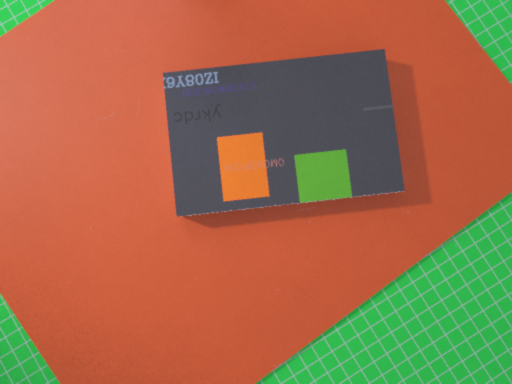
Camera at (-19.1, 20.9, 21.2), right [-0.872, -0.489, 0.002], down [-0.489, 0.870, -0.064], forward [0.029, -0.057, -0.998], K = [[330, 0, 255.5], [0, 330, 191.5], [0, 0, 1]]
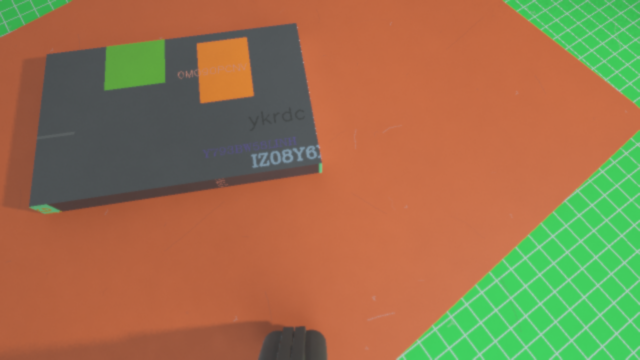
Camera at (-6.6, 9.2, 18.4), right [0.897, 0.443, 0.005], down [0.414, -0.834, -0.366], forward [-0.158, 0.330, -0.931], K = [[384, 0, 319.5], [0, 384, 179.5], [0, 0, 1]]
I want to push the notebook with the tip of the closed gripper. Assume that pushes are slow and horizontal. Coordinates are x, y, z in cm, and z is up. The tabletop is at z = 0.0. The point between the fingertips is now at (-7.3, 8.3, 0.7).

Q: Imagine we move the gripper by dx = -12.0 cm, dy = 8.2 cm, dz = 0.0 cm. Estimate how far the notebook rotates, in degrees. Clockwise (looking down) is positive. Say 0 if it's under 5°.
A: 0
